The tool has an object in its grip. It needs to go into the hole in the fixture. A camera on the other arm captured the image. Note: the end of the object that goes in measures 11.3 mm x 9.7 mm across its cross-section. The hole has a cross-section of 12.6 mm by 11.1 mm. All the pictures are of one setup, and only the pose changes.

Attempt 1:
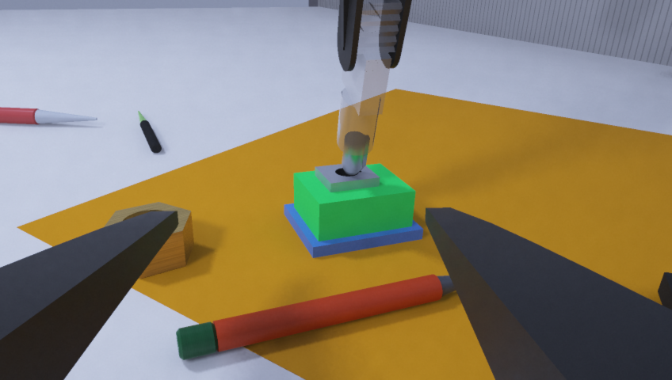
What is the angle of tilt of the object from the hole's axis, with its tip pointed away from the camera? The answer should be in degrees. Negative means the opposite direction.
20.0

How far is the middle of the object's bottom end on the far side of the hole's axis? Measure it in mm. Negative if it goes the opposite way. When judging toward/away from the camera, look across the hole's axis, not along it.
-0.9

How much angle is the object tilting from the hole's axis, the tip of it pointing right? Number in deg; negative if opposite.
-3.5
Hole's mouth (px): x=346, y=172

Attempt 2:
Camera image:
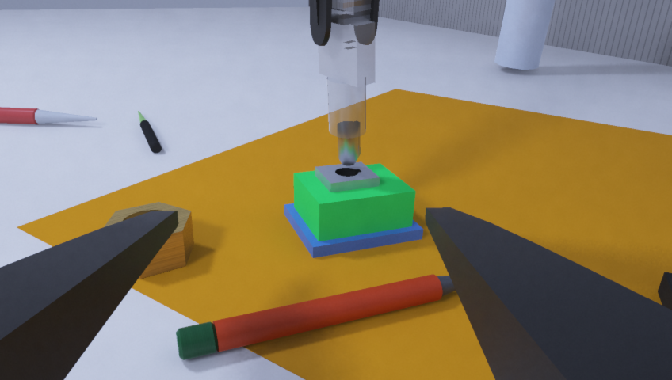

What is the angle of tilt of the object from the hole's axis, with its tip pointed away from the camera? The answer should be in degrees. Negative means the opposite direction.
5.5

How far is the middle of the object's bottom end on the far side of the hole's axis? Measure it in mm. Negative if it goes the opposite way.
4.0

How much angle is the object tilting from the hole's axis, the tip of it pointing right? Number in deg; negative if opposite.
3.6
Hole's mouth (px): x=346, y=172

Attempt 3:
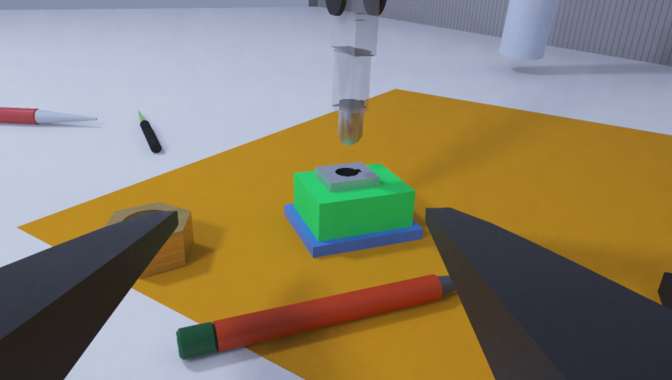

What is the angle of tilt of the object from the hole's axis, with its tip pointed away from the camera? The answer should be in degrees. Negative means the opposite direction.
0.0

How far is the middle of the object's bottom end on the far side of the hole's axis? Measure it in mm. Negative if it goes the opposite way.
0.0

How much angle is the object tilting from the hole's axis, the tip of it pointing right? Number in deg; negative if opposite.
0.0
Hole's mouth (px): x=346, y=172

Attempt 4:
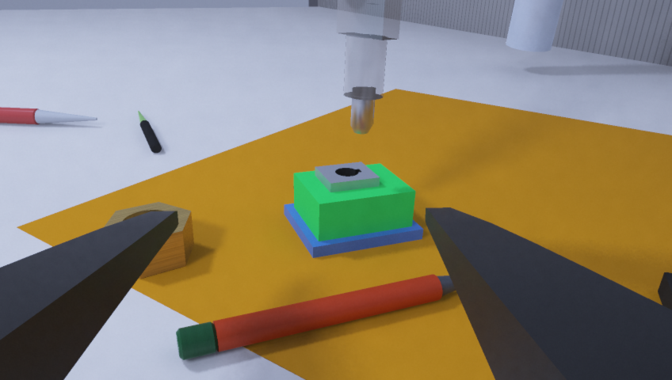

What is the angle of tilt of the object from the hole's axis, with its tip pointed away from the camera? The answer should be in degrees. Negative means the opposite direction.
-1.2

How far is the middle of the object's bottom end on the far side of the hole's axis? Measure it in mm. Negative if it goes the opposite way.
-4.4

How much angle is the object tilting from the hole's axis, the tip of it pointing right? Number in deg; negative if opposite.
-0.3
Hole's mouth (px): x=346, y=172

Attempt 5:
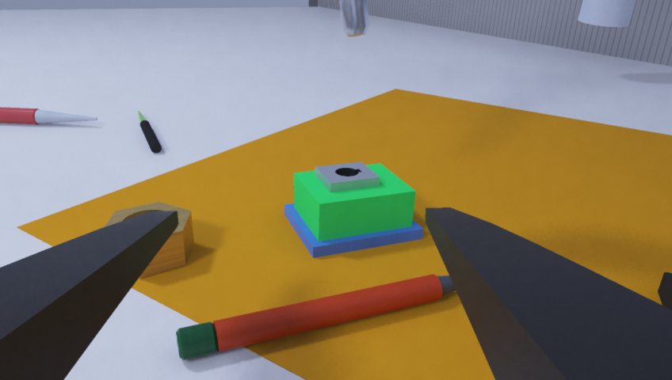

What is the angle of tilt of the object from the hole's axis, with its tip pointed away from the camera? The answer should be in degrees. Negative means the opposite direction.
-15.1

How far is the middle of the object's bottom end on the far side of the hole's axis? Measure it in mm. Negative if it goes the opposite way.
-1.9

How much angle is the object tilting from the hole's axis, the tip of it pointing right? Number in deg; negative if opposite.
10.2
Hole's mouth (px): x=346, y=172

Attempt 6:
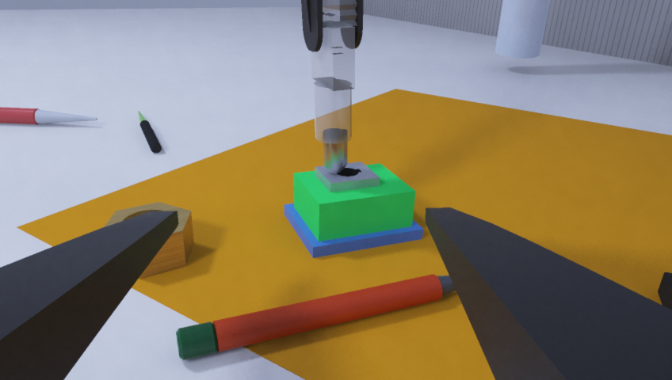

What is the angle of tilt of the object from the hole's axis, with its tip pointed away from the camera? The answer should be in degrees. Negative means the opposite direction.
0.6

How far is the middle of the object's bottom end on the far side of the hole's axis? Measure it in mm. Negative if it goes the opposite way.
-0.4

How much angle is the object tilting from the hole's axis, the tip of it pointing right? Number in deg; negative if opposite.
2.8
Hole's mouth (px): x=346, y=172

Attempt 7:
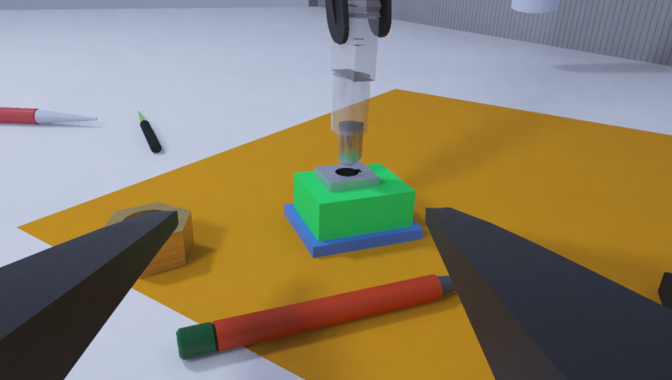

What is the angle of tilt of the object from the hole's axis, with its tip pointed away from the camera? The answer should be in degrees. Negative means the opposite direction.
0.0

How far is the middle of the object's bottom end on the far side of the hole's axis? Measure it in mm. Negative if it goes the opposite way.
0.0

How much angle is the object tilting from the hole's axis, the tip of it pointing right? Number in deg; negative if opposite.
0.0
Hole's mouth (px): x=346, y=172

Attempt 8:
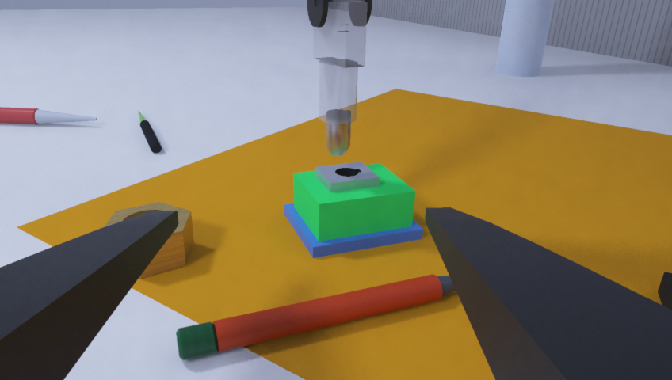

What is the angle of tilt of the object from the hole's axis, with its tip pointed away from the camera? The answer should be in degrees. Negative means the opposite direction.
-0.5

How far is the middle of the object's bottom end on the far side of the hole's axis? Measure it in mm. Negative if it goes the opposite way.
-2.1

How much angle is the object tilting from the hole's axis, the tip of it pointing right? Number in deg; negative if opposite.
1.1
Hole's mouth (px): x=346, y=172
